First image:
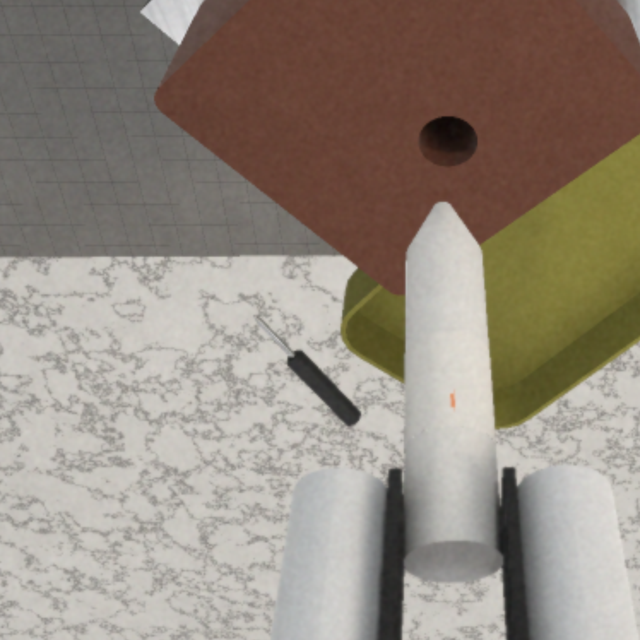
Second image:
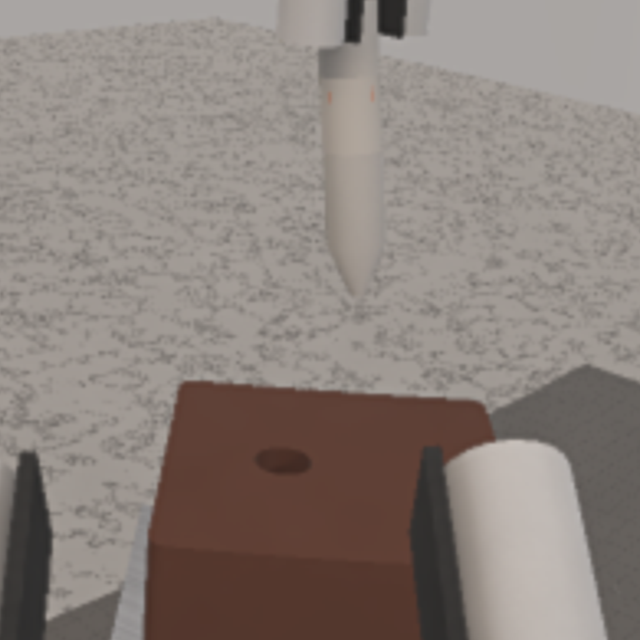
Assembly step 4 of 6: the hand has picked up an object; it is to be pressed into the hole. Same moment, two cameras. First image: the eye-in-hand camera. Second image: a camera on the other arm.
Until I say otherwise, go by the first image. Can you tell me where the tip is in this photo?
(442, 208)

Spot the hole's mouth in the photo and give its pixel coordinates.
(447, 141)

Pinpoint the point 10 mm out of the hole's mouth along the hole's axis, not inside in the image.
(448, 167)

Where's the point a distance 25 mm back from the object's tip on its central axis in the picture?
(446, 325)

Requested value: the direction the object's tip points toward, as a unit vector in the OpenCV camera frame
[-0.03, -0.72, 0.70]

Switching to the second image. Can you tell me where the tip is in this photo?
(357, 295)

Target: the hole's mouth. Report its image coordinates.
(283, 461)

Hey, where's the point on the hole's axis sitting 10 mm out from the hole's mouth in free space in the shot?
(287, 421)

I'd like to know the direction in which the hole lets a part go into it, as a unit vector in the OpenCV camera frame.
[-0.07, 0.98, 0.21]

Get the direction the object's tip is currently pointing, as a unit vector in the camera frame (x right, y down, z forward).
[0.05, 0.99, 0.12]

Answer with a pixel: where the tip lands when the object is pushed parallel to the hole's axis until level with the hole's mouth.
(337, 484)

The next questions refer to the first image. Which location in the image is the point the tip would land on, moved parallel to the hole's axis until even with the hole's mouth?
(442, 81)

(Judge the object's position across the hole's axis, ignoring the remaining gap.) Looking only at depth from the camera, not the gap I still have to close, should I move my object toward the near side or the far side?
Toward the far side.

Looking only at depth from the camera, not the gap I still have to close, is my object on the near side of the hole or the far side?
It's on the near side.

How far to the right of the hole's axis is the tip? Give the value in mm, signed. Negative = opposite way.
-1.1

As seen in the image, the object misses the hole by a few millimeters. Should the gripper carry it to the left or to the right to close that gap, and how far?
To the right, 1.1 mm

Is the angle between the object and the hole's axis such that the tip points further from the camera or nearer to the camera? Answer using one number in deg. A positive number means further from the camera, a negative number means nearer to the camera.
-9

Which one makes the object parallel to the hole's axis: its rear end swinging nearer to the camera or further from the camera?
nearer

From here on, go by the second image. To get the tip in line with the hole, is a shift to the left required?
yes

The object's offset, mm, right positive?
12.4 mm
